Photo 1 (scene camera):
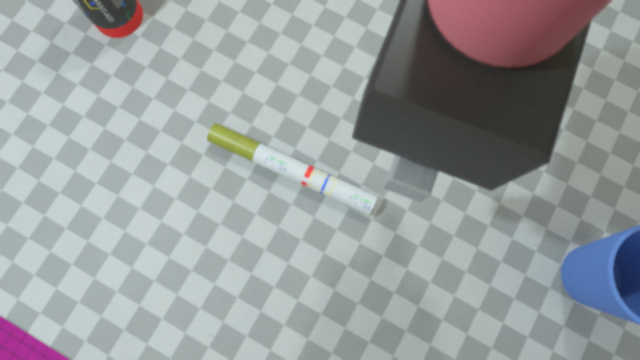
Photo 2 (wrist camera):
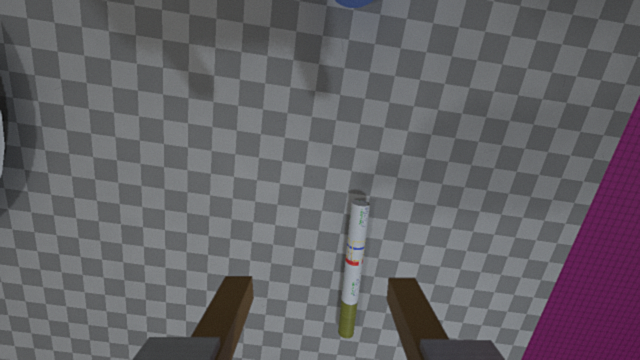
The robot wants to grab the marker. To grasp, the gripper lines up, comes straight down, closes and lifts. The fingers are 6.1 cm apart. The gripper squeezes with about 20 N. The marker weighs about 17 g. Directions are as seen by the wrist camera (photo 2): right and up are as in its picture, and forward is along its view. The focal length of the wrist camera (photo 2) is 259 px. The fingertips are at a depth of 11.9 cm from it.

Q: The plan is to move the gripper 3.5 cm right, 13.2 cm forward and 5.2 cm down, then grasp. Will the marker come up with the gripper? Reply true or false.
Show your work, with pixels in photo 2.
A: Open fingertips: (325, 283) and (388, 283)
Their height above the table: 0.6 cm
Way in: clear.
The fingers overlap it by 1.0 cm from their tips.
Width at the pads: 1.5 cm
Once gripped, the pads press on it head-on.
Weight: about 17 g
Center of mass: (352, 272), 1.4 cm horizontally from the middle of where it's gripped
The pads can hold that.
Answer: true
